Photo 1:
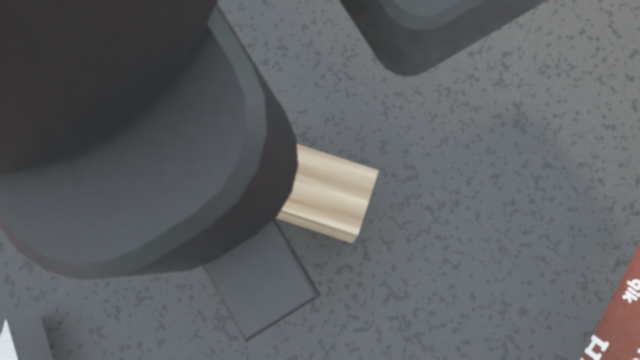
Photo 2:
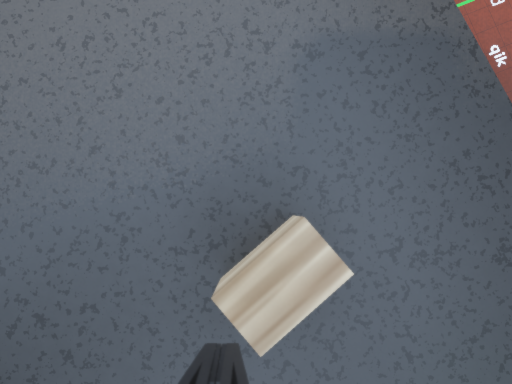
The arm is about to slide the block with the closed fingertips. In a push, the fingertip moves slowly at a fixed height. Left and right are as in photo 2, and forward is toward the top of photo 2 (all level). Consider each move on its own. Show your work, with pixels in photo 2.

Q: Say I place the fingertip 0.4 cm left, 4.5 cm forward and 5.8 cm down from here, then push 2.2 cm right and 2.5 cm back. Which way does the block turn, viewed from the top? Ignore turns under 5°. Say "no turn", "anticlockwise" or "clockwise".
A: Center of mass: [279, 276]
Path: [225, 212] to [272, 265]
The line of the push goes through the center of mass.
That leaves almost no lever to turn it.
Answer: no turn

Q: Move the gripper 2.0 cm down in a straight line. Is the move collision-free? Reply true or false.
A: Path of the gripper's tip: [222, 360] to [227, 337]
Height above the table: 7.2 cm to 5.2 cm
Nothing is in the way.
Answer: true

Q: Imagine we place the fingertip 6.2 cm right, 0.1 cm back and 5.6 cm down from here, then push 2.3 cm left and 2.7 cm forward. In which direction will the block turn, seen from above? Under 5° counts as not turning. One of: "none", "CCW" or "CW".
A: Center of mass: [279, 276]
Path: [366, 311] to [315, 253]
Looking along the push, its line passes 2.0 cm right of the center of mass.
Pushing on the right turns it counterclockwise.
Answer: CCW
